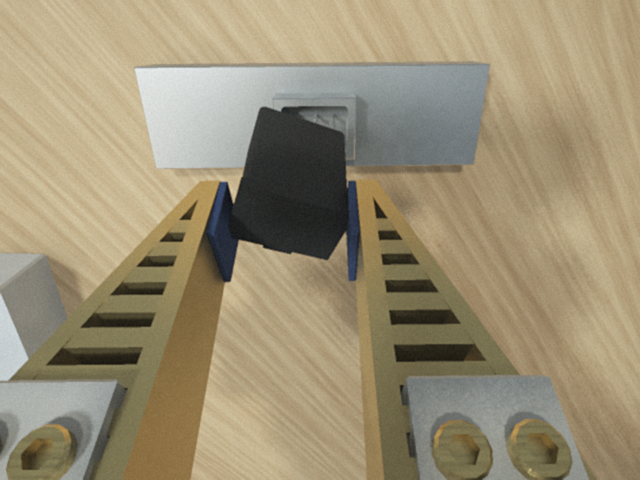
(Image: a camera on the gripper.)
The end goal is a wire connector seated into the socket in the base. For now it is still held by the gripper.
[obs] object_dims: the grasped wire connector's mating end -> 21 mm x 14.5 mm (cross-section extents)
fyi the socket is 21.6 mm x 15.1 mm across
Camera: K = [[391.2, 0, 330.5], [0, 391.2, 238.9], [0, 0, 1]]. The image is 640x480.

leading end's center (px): [295, 143]
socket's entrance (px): [315, 130]
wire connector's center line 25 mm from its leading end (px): [289, 215]
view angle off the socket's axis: 12 degrees
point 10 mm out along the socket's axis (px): [314, 137]
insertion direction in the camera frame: [-0.02, -0.46, 0.89]
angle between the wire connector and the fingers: 0 degrees
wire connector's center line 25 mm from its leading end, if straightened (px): [287, 174]
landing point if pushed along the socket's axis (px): [301, 118]
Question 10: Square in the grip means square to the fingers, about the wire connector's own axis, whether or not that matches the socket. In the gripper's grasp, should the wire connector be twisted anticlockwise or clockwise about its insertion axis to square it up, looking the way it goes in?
Anticlockwise
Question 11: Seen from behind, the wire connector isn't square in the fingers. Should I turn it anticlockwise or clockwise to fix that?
anticlockwise
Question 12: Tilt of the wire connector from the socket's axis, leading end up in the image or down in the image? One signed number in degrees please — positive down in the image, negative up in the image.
-22
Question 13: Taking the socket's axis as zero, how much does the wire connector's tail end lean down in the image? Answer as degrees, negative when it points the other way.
22
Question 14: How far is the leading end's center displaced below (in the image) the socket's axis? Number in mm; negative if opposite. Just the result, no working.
-3.7
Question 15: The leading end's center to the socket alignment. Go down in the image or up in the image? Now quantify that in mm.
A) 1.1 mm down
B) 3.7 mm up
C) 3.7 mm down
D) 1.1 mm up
C
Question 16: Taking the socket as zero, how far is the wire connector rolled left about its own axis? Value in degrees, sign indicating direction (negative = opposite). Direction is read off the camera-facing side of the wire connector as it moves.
-21
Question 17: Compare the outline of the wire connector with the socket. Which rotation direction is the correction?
Counterclockwise
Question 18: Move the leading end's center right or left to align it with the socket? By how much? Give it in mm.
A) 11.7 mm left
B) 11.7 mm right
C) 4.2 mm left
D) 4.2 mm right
D
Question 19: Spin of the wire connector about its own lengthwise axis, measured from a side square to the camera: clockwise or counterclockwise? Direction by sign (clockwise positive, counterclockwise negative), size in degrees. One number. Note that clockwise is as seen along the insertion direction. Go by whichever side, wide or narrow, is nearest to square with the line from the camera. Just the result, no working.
13
